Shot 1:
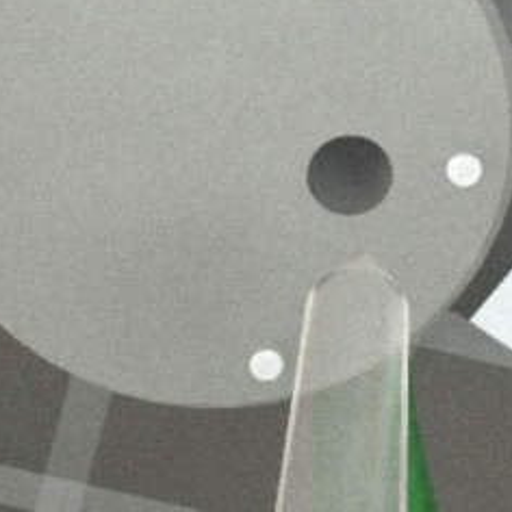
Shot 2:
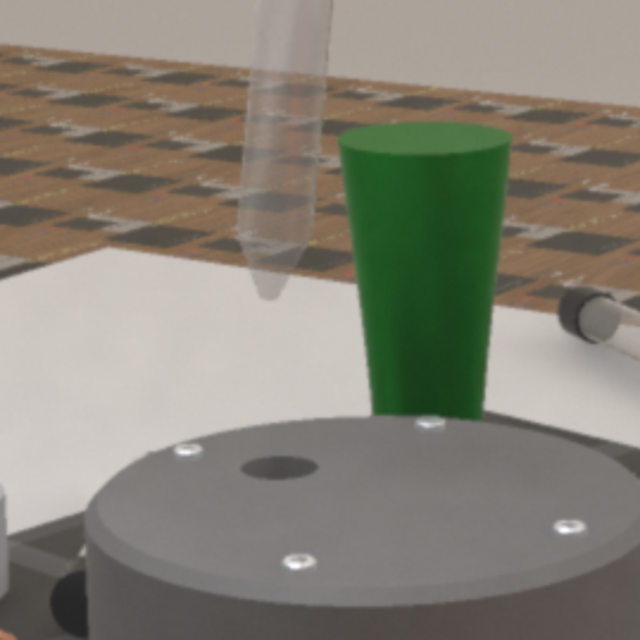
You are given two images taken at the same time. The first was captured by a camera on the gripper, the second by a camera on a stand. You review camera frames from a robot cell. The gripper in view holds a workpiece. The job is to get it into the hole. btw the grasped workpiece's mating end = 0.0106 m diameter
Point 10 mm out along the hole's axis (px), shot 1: (354, 211)
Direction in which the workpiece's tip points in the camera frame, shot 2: [-0.09, 0.96, 0.26]
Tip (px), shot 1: (361, 262)
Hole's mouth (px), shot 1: (349, 175)

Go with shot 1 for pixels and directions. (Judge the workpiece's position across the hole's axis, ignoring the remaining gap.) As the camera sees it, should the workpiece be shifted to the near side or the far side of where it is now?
the far side

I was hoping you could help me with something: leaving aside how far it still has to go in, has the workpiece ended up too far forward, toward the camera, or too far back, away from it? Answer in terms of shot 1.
forward

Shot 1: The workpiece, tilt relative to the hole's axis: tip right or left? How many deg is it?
Right, 6°
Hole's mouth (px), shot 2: (279, 467)
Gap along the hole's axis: 25.9 mm
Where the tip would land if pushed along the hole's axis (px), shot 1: (349, 160)
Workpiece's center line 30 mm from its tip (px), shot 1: (346, 451)
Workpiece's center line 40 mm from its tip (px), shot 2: (293, 19)

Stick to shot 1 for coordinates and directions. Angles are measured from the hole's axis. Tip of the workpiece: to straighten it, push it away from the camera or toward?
Away

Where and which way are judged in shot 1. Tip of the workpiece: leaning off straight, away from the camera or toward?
Toward
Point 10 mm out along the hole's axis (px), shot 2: (277, 401)
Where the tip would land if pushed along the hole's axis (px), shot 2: (272, 471)
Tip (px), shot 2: (268, 297)

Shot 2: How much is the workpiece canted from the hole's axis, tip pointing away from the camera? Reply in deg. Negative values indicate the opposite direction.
1

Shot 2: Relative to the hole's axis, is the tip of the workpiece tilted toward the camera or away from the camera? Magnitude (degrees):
Away, 1°
